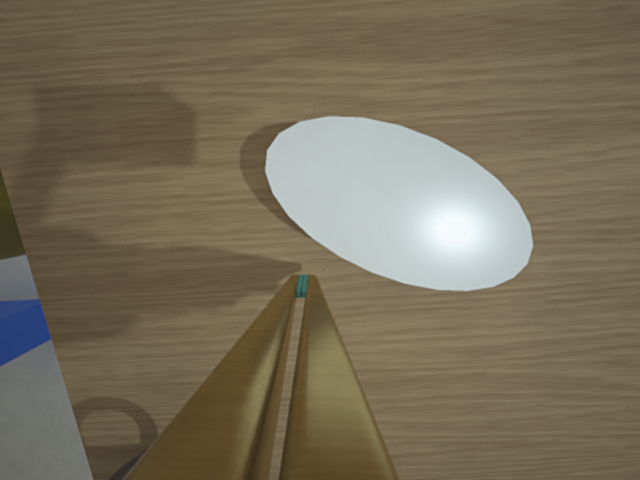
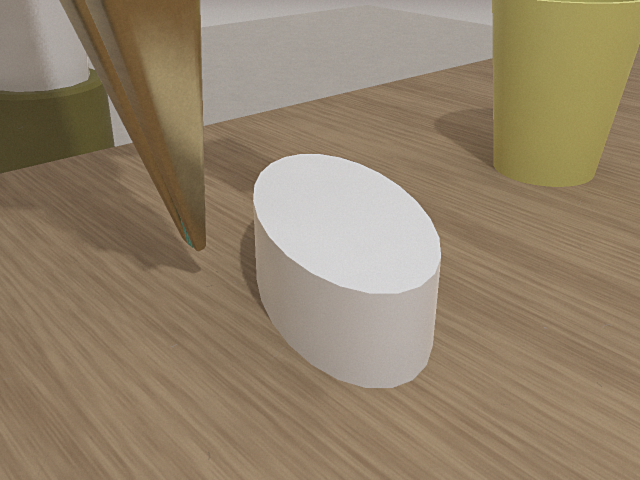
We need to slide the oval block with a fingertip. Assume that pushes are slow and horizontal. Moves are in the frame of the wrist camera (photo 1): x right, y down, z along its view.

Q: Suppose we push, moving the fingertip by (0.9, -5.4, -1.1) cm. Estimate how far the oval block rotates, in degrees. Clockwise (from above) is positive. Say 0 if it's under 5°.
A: 29
